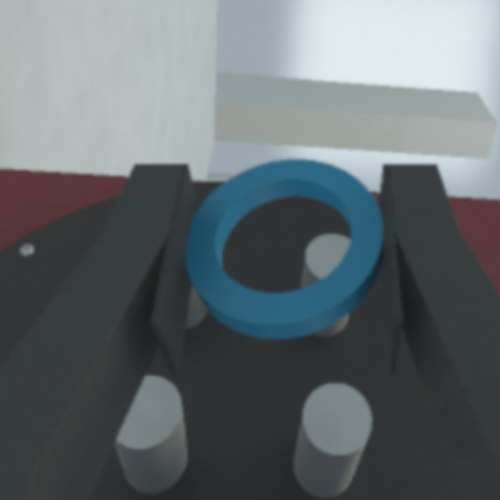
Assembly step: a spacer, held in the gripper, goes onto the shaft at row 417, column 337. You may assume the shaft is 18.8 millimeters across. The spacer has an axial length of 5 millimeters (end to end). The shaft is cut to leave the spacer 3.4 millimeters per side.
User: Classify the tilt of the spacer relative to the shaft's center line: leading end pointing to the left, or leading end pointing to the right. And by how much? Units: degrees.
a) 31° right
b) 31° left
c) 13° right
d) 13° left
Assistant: c
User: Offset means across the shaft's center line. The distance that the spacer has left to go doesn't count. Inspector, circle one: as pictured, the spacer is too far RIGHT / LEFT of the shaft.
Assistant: Left
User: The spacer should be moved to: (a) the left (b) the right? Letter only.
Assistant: b
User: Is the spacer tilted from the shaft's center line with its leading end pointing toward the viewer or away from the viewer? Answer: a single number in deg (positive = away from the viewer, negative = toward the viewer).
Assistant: 2
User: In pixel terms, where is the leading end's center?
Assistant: (287, 248)
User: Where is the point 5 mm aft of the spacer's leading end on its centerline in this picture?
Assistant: (283, 232)
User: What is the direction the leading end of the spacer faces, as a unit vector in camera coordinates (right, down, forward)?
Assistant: [0.12, 0.73, 0.68]
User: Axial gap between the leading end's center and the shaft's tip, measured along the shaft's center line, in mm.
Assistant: 74.5 mm
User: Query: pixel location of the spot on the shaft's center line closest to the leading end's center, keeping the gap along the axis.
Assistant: (383, 260)
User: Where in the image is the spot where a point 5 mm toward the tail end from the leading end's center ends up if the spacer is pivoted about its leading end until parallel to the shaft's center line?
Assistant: (289, 232)
